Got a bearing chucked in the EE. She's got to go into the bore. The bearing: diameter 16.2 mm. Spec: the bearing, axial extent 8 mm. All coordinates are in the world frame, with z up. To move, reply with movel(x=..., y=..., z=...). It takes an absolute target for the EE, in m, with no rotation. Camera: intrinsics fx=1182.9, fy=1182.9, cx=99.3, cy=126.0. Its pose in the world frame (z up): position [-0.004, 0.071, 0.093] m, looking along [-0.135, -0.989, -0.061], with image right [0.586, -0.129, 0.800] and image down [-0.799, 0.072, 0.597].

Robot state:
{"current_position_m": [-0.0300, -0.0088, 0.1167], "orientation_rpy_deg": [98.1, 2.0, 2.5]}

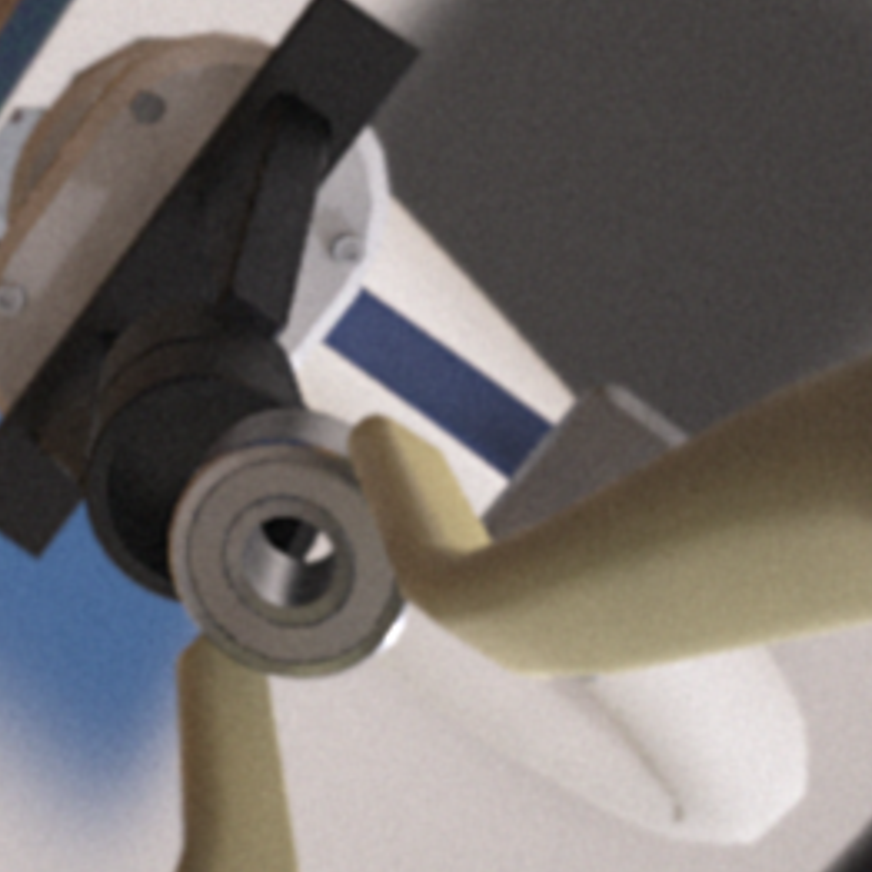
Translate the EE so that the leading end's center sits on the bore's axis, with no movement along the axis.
movel(x=-0.0372, y=-0.0086, z=0.1140)
